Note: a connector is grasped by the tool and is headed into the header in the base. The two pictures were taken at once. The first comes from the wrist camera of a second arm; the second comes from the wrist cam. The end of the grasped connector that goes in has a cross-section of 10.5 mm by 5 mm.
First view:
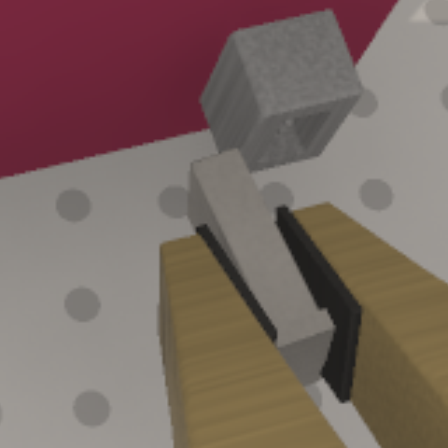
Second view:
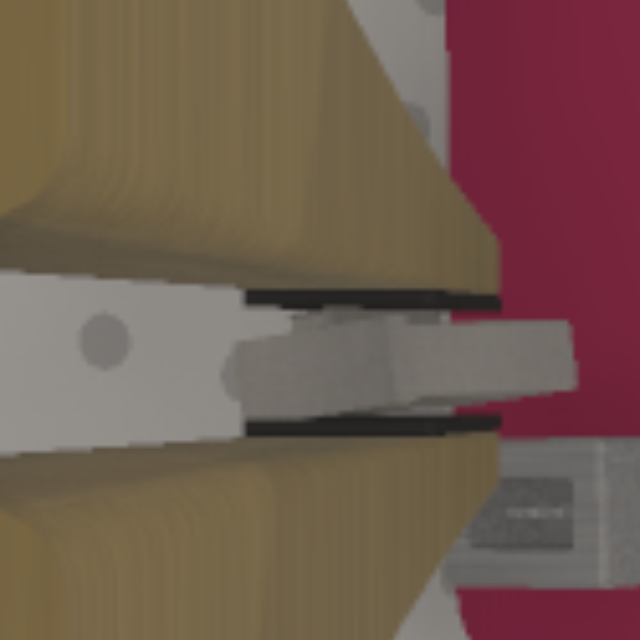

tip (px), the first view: (210, 181)
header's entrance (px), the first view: (293, 137)
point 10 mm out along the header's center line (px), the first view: (327, 226)
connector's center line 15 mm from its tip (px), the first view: (273, 310)
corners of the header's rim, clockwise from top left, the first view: (282, 121), (333, 109), (304, 152), (256, 164)
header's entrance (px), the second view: (519, 513)
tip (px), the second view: (514, 363)
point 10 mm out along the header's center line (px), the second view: (412, 521)
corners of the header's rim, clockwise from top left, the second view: (466, 477), (572, 477), (574, 551), (467, 549)
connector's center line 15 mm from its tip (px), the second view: (375, 369)
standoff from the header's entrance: 4 mm
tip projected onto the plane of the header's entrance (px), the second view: (551, 363)
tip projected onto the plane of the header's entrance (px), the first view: (199, 148)

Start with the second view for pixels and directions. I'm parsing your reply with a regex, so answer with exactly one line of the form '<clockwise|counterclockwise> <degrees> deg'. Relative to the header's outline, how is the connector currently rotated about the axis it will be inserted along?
counterclockwise 6 deg

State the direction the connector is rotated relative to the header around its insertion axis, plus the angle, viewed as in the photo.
counterclockwise, 6°

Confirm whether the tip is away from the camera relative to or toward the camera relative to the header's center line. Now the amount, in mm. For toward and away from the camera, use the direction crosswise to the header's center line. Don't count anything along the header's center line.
4 mm toward

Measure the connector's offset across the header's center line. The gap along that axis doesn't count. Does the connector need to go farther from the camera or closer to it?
Farther from the camera, by 4 mm.

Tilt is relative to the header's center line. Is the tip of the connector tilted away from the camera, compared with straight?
Yes

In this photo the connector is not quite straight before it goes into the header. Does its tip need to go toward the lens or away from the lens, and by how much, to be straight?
Toward the lens, 11°

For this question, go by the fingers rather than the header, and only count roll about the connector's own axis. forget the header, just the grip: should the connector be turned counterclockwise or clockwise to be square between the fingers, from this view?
clockwise

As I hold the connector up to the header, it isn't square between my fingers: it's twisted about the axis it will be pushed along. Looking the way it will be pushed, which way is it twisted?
Counterclockwise
